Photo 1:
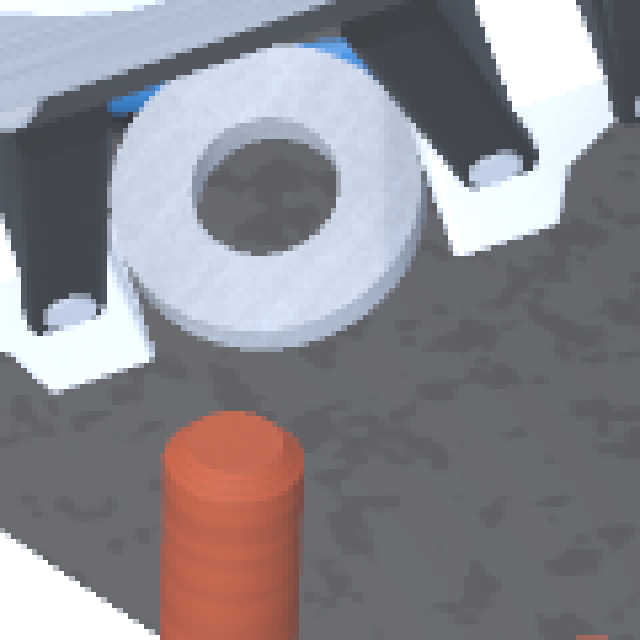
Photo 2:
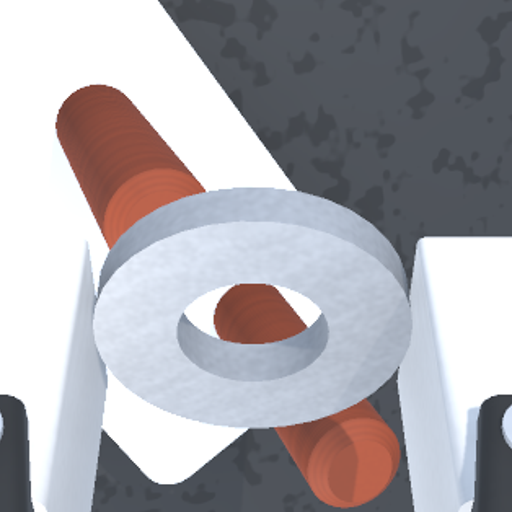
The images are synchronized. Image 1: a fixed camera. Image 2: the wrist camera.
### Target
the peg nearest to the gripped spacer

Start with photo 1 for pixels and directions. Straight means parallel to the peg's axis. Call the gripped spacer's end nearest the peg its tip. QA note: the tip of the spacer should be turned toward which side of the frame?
Left

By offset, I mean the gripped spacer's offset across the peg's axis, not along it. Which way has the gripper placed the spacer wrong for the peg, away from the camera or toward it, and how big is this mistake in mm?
Away from the camera, 2 mm.

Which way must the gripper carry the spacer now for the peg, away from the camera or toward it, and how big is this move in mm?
Toward the camera, 2 mm.

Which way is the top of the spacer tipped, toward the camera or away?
toward

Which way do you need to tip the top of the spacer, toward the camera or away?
away

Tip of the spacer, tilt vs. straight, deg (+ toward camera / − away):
-29°

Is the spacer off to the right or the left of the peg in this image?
The right

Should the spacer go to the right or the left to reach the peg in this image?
The left

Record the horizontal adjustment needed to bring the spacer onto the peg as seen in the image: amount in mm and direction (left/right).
3 mm left
